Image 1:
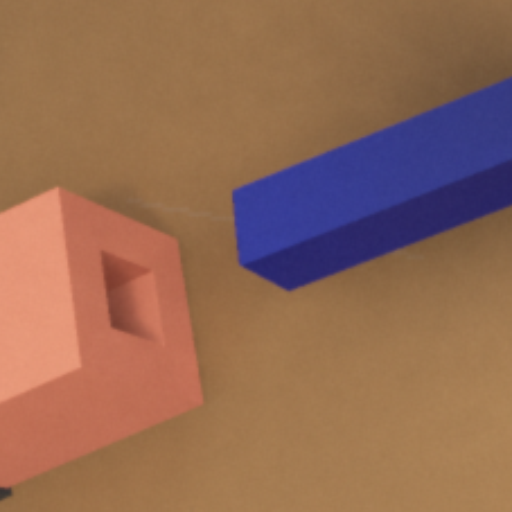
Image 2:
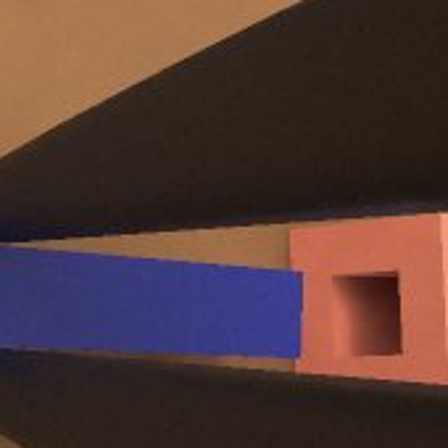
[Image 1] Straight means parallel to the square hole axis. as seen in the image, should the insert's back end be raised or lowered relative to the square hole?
it should be raised.
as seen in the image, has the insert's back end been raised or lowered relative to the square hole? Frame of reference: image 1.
it's been lowered.
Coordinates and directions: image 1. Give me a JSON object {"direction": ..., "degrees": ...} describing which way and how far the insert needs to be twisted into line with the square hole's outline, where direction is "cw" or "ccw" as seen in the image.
{"direction": "ccw", "degrees": 4}
